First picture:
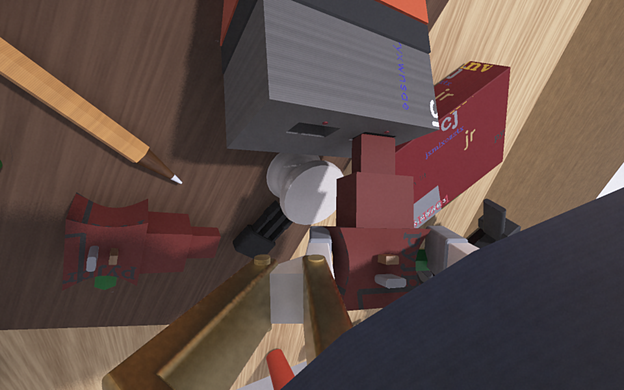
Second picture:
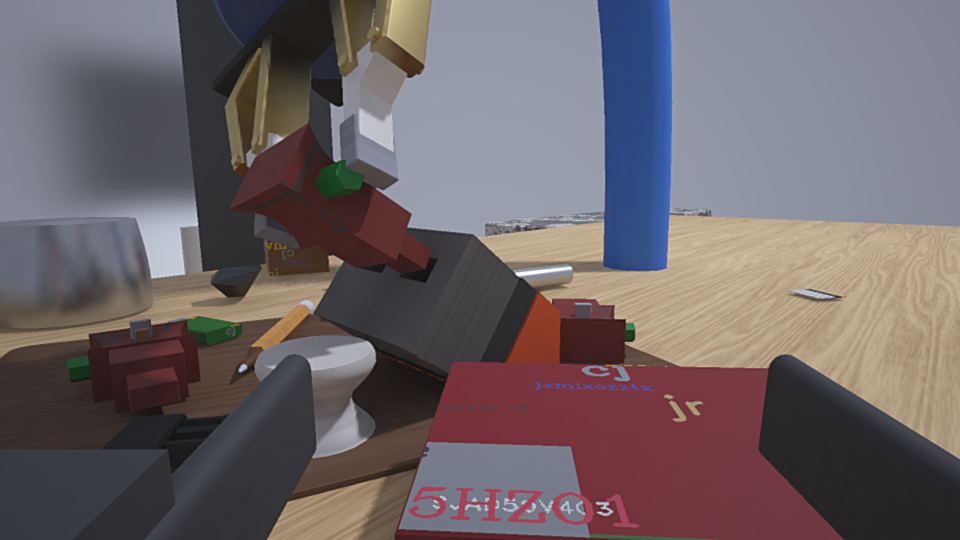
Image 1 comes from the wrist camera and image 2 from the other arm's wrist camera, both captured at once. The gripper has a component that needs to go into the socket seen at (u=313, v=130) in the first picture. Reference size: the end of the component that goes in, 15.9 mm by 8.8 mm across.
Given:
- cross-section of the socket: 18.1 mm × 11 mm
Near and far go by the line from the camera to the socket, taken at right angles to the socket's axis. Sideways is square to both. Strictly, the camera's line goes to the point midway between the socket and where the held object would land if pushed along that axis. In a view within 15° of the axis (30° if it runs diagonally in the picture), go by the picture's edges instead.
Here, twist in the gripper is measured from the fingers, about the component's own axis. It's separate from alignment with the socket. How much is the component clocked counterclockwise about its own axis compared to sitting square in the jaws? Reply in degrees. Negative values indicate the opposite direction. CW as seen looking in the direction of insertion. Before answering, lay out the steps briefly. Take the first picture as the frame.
Across its tip, its midline runs from [357, 136] to [388, 140]
Square in the fingers, that would run from [355, 138] to [390, 139]
So it's rolled about 17° clockwise
Answer: -17
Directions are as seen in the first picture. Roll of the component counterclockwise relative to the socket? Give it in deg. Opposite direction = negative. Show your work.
Across its tip, its midline runs from [357, 136] to [388, 140]
Matched to the socket, that would run from [359, 135] to [385, 141]
So it's rolled about 13° counterclockwise
Answer: 13
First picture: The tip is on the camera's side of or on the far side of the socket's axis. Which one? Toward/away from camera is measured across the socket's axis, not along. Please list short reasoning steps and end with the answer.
The first picture: tip at [373, 138], socket at [313, 130]
The second picture: tip at [416, 262], socket at [376, 260]
Let g be the gap along the axis, d the offset away from the first picture's camera, and s the offset to the right in the first picture
s ≈ 23.7 mm
In the first picture it looks 5.5 mm out along the axis: 0.94 g + 0.33 d - 0.04 s = 5.5
In the second picture it looks -13.2 mm out along the axis: 0.86 g - 0.41 d - 0.31 s = -13.2
Solving: g = 1.1 mm, d = 16.5 mm
Answer: far side
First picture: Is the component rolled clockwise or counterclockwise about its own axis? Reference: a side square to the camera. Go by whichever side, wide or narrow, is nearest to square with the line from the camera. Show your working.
Across its tip, its midline runs from [357, 136] to [388, 140]
Square to the camera, that would run from [355, 139] to [391, 137]
So it's rolled about 30° clockwise
Answer: clockwise
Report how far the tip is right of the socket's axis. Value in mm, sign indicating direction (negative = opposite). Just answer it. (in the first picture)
23.7
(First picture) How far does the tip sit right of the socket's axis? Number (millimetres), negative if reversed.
23.7
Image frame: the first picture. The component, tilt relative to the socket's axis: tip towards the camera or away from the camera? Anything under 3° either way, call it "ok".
ok
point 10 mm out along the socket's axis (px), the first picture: [315, 155]
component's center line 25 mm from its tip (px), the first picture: [373, 196]
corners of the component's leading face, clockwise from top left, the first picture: [352, 139], [362, 133], [394, 137], [383, 142]
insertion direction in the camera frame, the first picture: [-0.08, -0.99, 0.11]
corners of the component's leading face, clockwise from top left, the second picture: [407, 255], [431, 250], [425, 269], [401, 273]
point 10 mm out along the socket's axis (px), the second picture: [359, 248]
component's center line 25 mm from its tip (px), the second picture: [367, 231]
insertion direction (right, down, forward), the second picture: [0.58, 0.50, 0.64]
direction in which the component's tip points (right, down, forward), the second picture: [0.66, 0.44, 0.61]
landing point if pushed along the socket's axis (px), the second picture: [417, 263]
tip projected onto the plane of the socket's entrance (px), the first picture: [372, 136]
